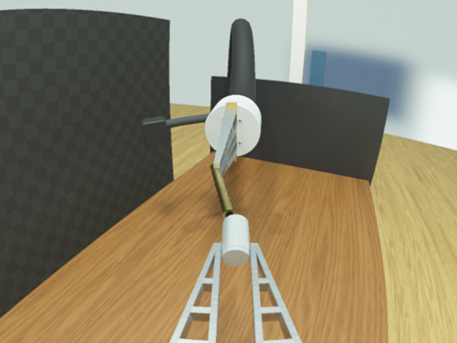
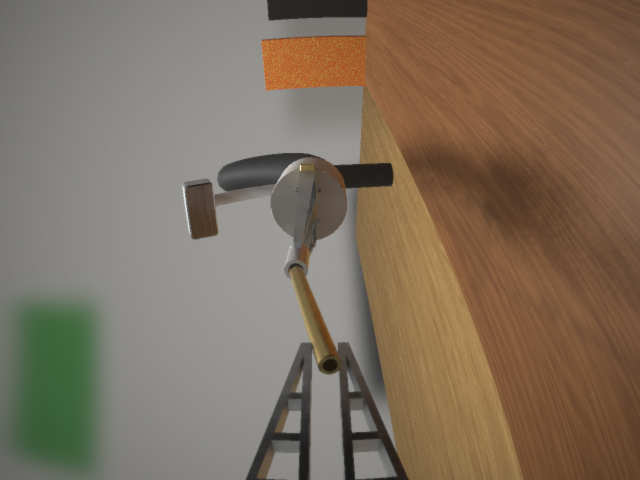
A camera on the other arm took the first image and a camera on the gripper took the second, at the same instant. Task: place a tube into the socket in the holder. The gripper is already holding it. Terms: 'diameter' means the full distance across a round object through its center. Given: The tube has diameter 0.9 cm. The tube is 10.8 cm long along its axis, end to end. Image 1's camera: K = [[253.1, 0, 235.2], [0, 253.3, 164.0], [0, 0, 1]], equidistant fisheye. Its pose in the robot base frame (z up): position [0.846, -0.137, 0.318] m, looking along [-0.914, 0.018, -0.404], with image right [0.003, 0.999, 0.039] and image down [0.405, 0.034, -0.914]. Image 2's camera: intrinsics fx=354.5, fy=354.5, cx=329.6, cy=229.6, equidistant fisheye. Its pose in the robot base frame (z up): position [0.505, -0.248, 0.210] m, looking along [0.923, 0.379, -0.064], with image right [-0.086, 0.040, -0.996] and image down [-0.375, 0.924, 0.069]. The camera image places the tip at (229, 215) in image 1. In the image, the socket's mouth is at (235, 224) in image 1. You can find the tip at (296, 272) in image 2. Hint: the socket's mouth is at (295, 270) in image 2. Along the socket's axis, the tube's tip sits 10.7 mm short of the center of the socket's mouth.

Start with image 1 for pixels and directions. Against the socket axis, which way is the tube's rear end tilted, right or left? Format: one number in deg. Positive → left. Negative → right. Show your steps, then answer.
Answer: Tip at (229, 215)
50 mm back along its center line: (220, 187)
If it were straight, that would be at (230, 175)
The difference has a component of 10.0 px left
At about 1.19 px/mm, that's 10.0 / 1.19 = 8.4 mm
Its rear end leans asin(8.4 / 50) = 10° that way, so its tip points right
=> 10
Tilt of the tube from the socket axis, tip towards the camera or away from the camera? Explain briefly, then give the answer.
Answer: Tip at (229, 215)
50 mm back along its center line: (220, 187)
If it were straight, that would be at (230, 175)
The difference has a component of 10.5 px away from the camera
At about 1.0 px/mm, that's 10.5 / 1.0 = 10.5 mm
Its rear end leans asin(10.5 / 50) = 12° that way, so its tip points towards the camera
=> towards
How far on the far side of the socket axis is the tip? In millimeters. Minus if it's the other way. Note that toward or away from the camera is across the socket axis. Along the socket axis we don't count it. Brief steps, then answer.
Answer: Image 1: tip at (229, 215), socket at (235, 224)
Image 2: tip at (296, 272), socket at (295, 270)
Let g be the gap along the axis, d the offset away from image 1's camera, and s the offset to the right in image 1
s ≈ -4.1 mm
In image 1 it looks 6.1 mm out along the axis: 0.68 g - 0.73 d - 0.01 s = 6.1
In image 2 it looks 0.7 mm across the axis (right is positive): 0.97 d + 0.23 s = 0.7
Solving: g = 10.7 mm, d = 1.7 mm
=> 1.7
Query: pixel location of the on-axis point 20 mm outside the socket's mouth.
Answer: (235, 204)
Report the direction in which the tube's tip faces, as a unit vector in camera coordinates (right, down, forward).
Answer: [0.17, 0.29, -0.94]
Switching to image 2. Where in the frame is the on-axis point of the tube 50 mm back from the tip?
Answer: (307, 303)
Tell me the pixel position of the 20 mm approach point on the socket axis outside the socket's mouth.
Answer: (293, 285)
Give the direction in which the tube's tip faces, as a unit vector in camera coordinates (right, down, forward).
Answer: [-0.20, -0.21, 0.96]
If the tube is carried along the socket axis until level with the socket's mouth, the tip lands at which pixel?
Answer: (298, 265)
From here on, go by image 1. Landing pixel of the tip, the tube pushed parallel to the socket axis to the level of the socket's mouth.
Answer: (229, 226)
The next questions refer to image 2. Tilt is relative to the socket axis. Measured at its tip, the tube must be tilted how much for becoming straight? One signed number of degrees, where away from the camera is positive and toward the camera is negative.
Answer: -12°
